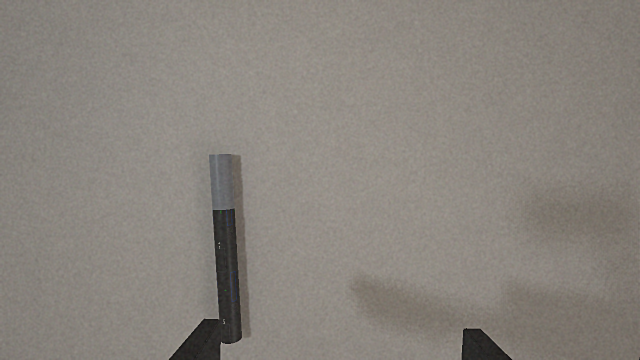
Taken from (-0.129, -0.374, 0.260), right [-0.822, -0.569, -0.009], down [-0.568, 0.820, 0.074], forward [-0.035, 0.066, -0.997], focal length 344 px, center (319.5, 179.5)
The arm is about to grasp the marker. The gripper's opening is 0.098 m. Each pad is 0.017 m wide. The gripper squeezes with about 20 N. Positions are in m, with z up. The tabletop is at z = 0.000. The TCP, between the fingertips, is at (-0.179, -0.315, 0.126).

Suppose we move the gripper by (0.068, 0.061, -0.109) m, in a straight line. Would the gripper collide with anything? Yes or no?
No

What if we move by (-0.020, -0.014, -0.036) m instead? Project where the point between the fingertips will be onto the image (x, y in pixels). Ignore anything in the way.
(384, 304)

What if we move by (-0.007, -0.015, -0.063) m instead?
(360, 271)
